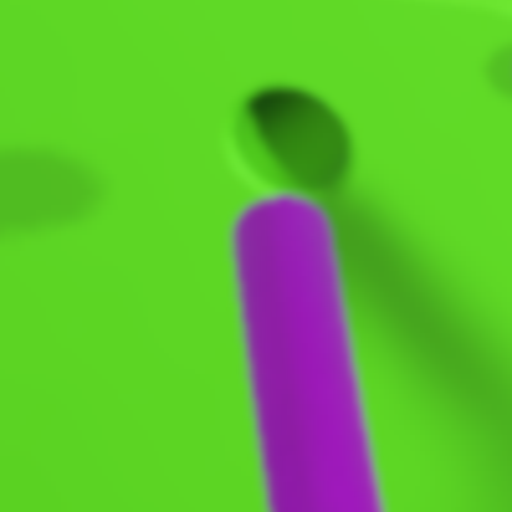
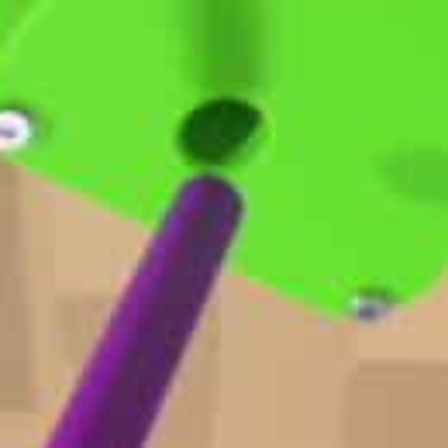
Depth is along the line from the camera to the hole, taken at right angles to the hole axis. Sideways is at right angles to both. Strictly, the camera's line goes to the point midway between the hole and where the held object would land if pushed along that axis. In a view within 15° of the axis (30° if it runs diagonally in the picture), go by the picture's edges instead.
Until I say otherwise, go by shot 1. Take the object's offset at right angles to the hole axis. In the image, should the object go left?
Yes

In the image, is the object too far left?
No

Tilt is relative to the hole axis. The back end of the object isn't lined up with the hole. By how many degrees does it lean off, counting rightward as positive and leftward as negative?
+19°

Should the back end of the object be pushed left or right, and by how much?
Left, 19°
